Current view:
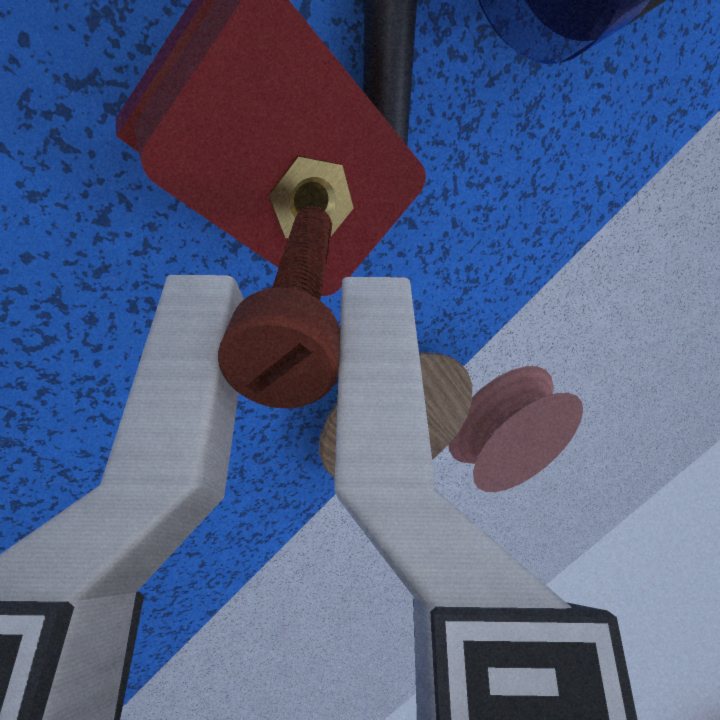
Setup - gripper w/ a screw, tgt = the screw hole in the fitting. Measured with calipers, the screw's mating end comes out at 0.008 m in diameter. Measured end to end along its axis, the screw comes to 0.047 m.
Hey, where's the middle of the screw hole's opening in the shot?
[313, 202]

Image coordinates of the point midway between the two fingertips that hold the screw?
[292, 297]

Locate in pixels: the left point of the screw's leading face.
[295, 223]

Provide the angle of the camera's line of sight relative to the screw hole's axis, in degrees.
25

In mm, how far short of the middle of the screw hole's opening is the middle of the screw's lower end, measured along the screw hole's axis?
10 mm

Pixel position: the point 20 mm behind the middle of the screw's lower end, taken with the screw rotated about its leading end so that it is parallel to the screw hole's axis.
[351, 262]

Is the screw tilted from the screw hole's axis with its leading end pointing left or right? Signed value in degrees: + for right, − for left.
+25

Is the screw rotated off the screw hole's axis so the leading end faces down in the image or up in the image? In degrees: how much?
1° up

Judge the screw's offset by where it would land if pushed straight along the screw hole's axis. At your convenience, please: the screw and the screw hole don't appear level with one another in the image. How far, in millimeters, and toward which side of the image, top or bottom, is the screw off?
Toward the bottom, 1 mm

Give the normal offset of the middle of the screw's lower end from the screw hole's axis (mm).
4
